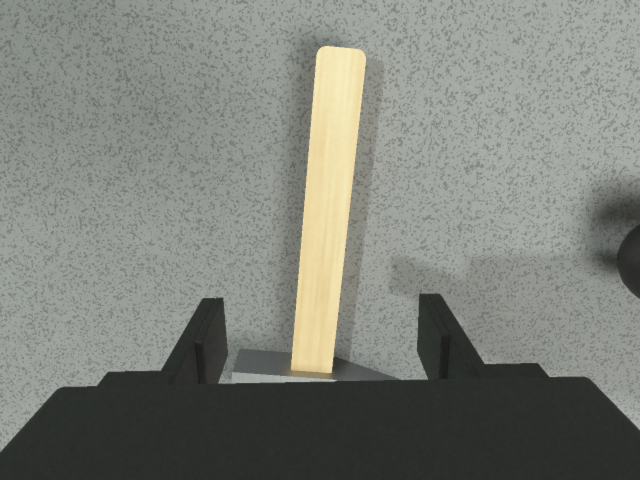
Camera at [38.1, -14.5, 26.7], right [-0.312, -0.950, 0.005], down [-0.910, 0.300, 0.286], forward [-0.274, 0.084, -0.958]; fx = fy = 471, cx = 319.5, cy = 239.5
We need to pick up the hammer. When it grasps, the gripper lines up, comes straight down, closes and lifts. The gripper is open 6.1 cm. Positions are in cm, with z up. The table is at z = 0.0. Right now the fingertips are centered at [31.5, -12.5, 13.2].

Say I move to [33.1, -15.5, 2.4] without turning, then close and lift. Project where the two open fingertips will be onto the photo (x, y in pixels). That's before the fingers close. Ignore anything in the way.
[306, 188] and [422, 186]

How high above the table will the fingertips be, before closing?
2.4 cm

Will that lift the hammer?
No

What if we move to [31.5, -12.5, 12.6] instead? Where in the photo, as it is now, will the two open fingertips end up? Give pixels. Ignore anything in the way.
[229, 318] and [414, 315]

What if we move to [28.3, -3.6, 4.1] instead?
[124, 347] and [237, 344]

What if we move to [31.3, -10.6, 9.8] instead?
[199, 305] and [355, 302]

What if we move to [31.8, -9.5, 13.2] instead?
[134, 345] and [324, 341]

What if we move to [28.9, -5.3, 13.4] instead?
[57, 456] and [236, 452]

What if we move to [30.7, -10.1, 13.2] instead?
[167, 369] and [353, 365]

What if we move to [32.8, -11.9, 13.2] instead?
[192, 297] and [387, 293]

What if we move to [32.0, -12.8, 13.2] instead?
[230, 311] and [424, 307]
